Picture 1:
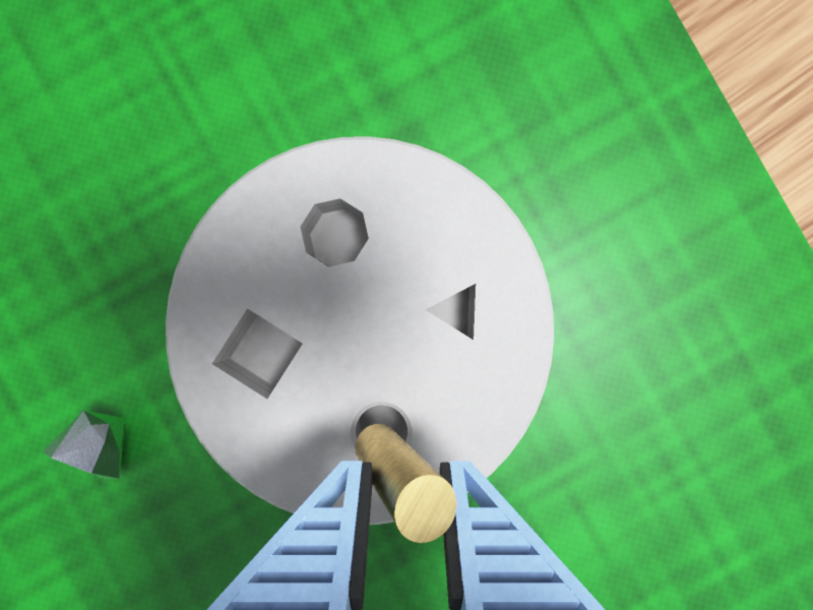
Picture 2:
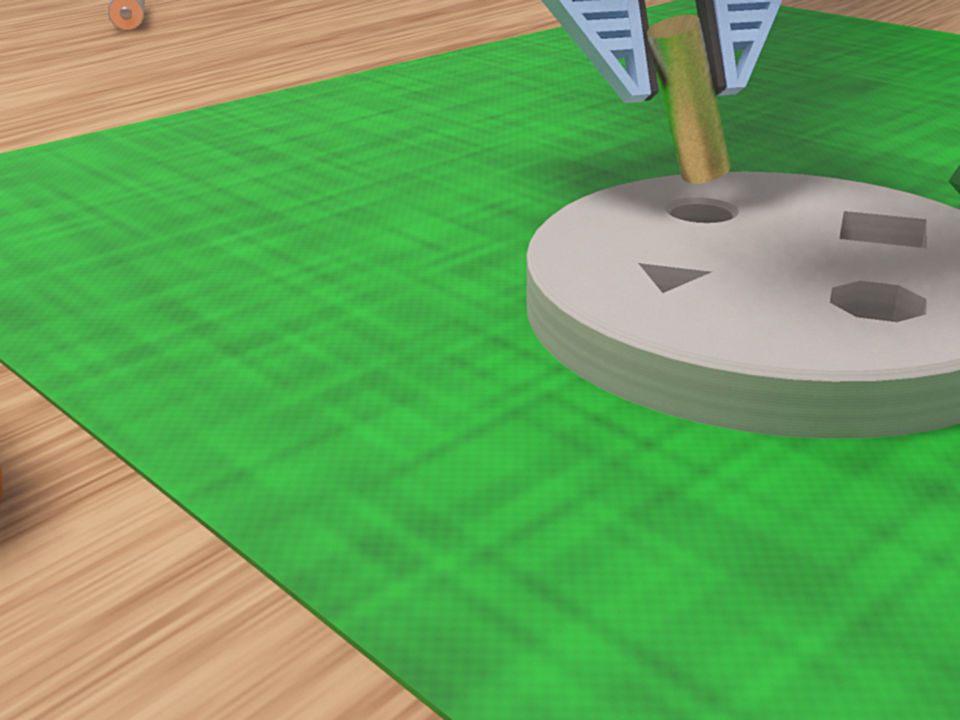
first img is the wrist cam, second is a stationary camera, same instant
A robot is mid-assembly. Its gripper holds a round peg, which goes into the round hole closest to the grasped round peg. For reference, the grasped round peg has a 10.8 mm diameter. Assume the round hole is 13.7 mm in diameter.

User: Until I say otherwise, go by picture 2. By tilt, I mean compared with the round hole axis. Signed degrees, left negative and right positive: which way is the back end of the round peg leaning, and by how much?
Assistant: -16°
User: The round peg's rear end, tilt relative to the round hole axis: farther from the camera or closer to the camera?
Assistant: closer
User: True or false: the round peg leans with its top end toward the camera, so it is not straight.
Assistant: True
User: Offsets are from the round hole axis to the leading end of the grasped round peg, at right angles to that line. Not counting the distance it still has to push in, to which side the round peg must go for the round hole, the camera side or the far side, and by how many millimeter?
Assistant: To the camera side, 0.8 mm.
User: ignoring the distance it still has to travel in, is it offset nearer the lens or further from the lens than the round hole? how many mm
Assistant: further from the lens, 0.8 mm
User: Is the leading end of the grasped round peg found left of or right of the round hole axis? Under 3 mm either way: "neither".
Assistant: neither
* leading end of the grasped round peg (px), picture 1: [377, 446]
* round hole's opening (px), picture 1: [381, 432]
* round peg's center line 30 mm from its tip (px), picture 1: [419, 500]
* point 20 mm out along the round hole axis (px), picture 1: [375, 461]
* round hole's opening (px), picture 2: [701, 210]
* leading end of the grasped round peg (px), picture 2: [705, 170]
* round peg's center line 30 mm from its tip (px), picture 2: [676, 41]
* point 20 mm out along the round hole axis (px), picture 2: [709, 121]
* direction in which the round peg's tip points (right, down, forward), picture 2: [0.30, 0.79, 0.53]
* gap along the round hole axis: 8.7 mm
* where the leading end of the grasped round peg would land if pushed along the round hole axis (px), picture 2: [702, 208]
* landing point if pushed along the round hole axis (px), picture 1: [379, 435]
